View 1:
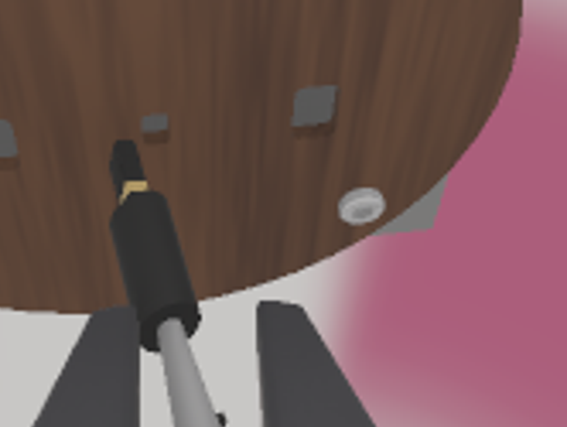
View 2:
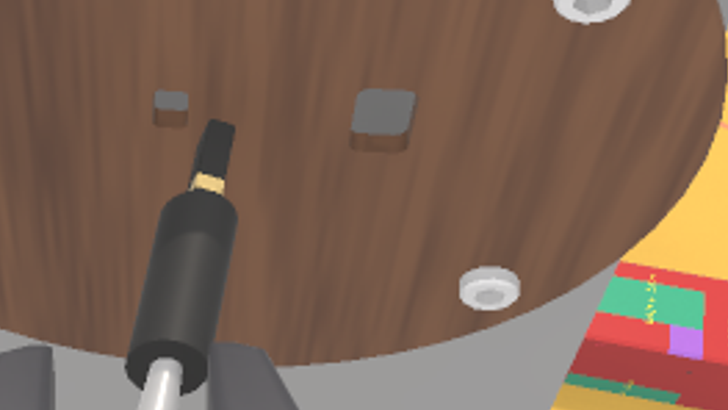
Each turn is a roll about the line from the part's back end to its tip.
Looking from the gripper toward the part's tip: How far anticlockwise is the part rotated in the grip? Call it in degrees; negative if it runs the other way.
-13
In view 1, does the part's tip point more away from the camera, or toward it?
Away
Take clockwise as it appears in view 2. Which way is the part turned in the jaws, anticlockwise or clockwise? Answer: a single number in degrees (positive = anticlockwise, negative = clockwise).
-13
